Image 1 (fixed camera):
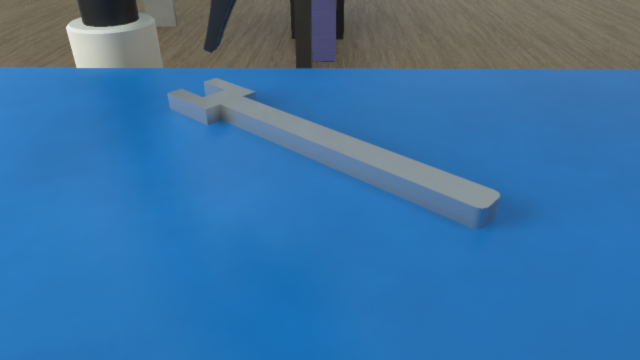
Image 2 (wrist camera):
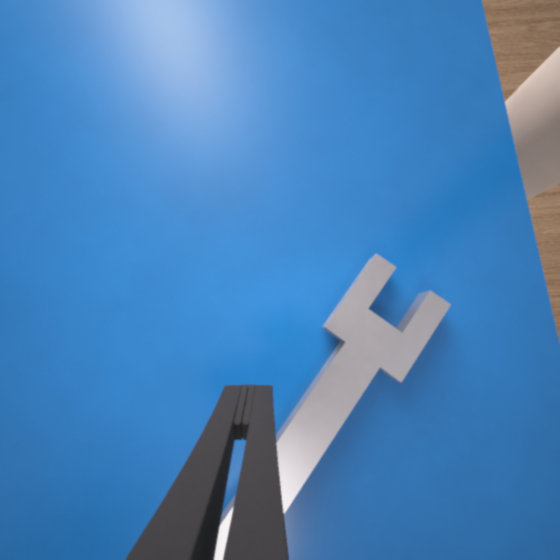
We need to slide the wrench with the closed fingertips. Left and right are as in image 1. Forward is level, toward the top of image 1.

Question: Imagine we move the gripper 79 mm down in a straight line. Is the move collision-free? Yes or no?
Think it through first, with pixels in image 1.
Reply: Path of the gripper's tip: (211, 48) to (226, 169)
Height above the table: 63 mm to -16 mm
After 63 mm, a finger hits the table at (226, 149).
Answer: No
